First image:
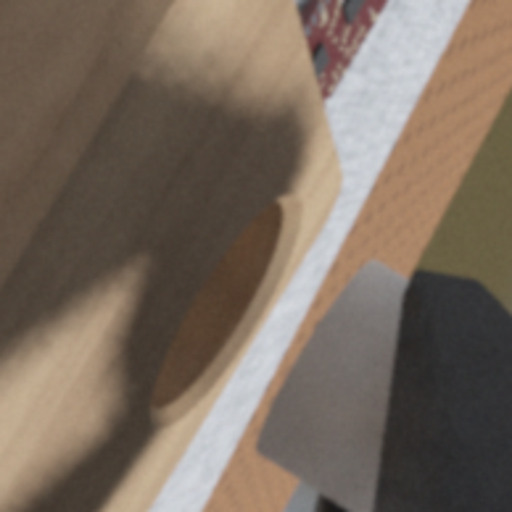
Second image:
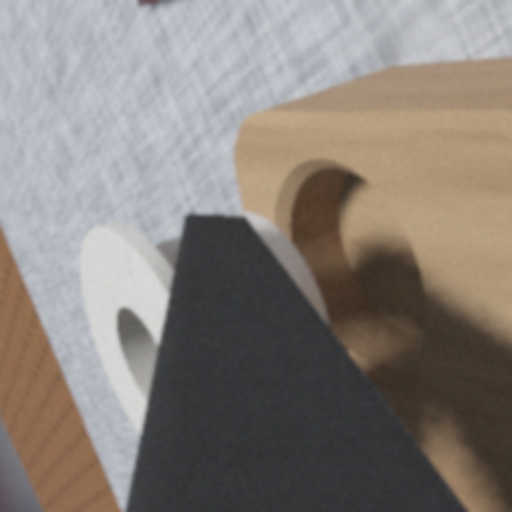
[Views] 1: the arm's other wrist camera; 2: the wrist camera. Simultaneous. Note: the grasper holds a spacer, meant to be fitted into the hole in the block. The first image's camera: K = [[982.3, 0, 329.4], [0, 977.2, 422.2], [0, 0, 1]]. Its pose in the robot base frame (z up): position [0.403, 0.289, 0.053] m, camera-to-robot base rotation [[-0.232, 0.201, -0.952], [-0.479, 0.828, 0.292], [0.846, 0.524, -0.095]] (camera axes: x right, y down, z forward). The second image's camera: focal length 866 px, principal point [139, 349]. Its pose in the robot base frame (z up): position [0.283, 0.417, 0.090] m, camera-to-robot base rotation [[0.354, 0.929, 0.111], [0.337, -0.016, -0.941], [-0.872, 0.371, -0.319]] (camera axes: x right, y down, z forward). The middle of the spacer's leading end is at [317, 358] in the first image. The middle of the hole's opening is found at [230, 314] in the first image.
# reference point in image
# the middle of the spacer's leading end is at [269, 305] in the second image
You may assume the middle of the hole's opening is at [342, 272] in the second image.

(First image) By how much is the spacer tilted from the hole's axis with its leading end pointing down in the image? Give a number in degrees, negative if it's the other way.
0

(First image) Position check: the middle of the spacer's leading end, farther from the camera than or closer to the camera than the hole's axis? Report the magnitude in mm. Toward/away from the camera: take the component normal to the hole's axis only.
closer, 0.6 mm
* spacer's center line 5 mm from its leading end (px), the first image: [355, 381]
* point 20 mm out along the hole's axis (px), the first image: [378, 405]
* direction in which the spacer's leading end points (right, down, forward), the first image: [-0.85, -0.52, 0.10]
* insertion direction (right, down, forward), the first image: [-0.85, -0.52, 0.10]
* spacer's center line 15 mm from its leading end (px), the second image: [170, 348]
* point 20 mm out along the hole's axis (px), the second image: [216, 326]
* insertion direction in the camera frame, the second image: [0.87, -0.37, 0.32]
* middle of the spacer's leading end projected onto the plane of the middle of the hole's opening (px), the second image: [339, 275]
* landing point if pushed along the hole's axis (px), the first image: [233, 306]
